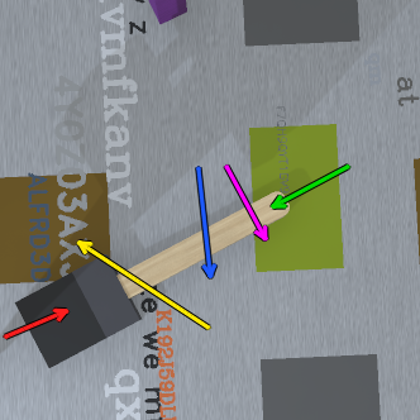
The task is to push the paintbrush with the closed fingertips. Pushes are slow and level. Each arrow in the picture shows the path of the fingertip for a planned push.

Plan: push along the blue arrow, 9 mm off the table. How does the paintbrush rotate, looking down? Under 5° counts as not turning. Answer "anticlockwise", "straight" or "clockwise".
clockwise
